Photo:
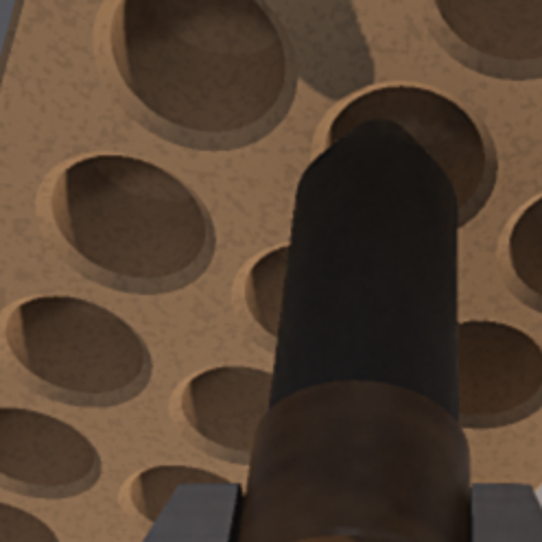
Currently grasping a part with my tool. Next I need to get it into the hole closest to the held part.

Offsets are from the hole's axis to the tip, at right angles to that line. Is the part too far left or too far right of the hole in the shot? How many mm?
Left, 3.3 mm
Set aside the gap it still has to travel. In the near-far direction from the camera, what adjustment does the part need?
Move it farther from the camera.
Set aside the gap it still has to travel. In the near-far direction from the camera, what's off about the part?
It's too near the camera.
